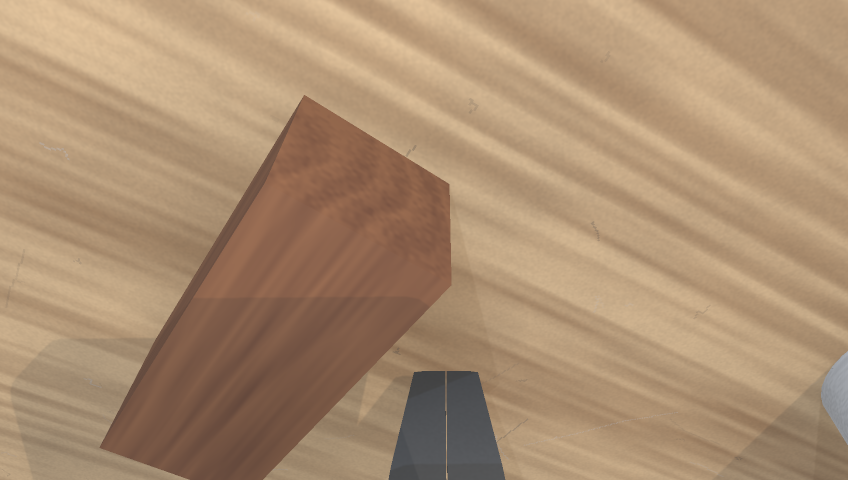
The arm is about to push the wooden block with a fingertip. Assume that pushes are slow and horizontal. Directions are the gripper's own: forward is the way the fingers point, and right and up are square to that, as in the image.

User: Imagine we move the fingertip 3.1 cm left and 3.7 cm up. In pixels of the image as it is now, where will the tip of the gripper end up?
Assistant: [272, 240]

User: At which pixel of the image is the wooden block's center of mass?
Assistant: [270, 318]

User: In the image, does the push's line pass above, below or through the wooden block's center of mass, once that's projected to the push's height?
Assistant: Above it

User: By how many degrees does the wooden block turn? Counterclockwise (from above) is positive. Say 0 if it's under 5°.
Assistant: 38
